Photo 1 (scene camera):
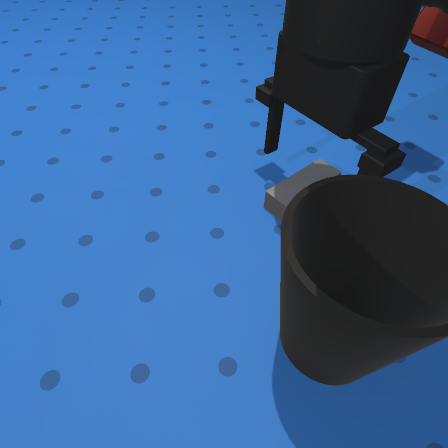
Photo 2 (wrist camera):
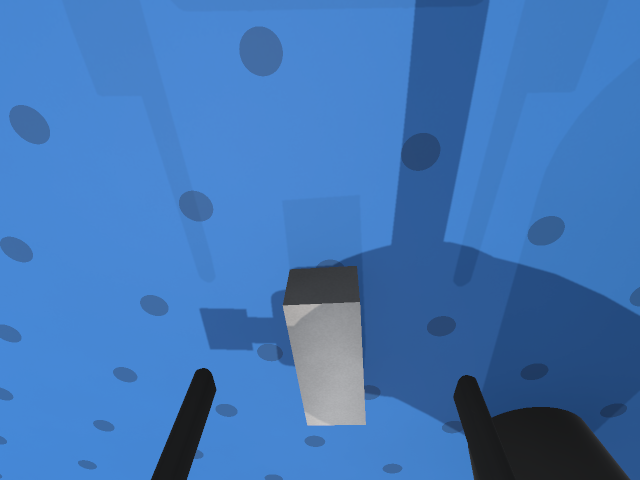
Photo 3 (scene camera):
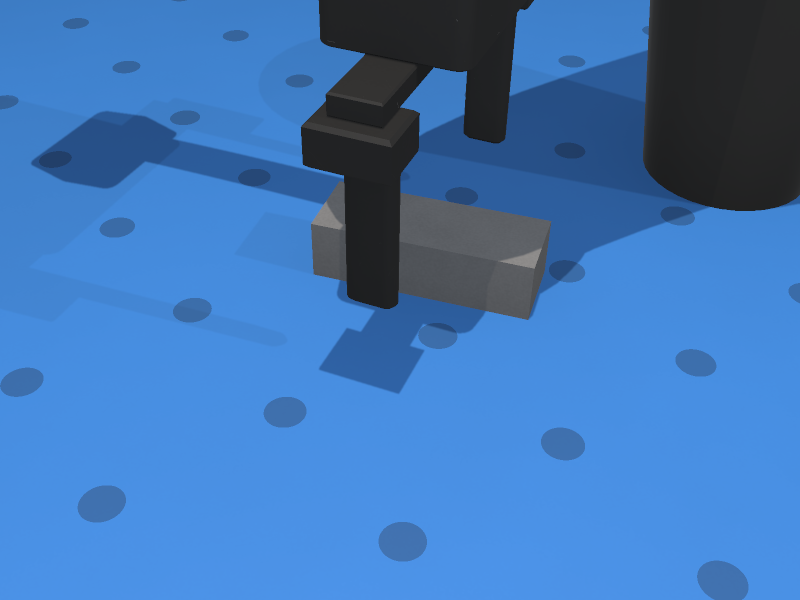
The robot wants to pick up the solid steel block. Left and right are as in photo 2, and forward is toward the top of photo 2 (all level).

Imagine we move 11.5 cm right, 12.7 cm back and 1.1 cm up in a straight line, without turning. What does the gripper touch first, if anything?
The cup
